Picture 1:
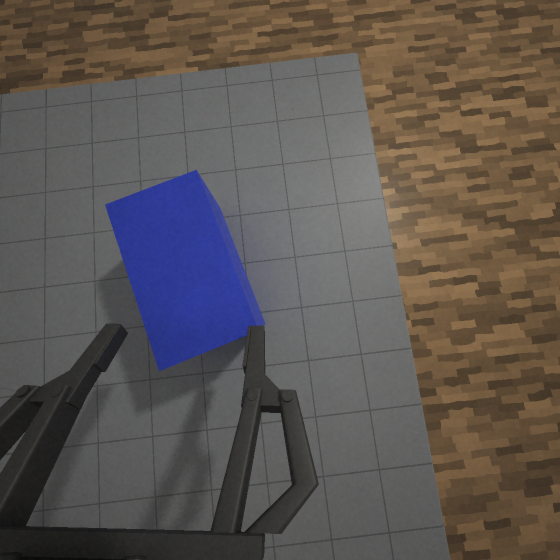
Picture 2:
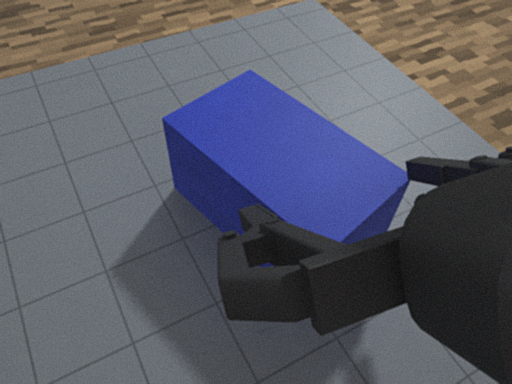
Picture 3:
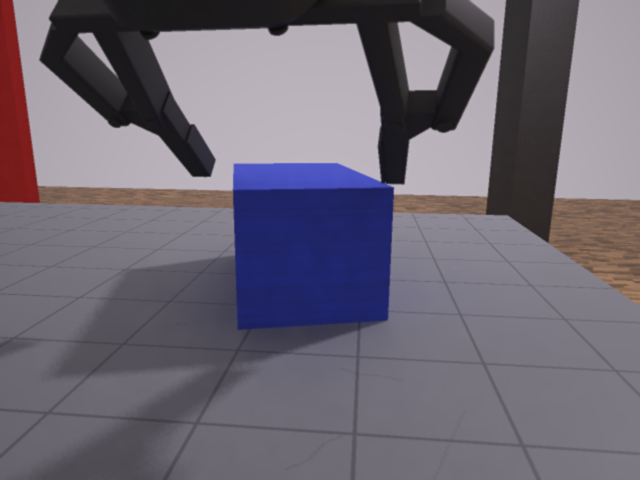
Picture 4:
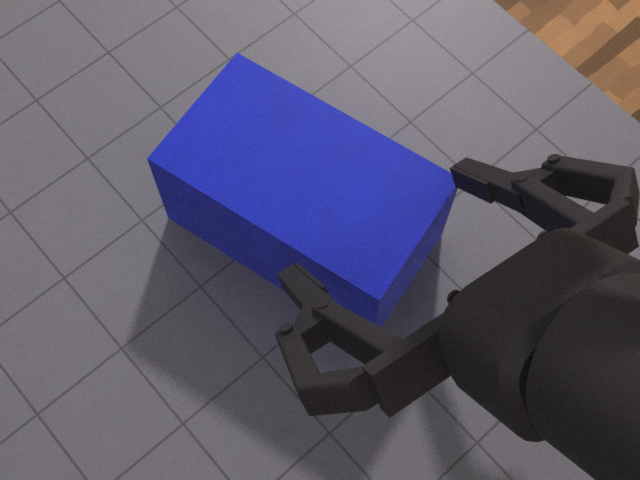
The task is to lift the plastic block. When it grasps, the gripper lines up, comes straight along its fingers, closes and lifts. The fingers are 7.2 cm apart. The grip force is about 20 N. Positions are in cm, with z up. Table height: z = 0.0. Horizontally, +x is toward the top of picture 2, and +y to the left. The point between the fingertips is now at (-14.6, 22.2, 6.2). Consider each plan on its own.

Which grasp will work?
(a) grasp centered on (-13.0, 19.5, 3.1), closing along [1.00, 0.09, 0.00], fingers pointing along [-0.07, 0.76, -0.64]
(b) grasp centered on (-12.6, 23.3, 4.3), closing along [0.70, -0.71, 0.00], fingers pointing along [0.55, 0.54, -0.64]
(b)
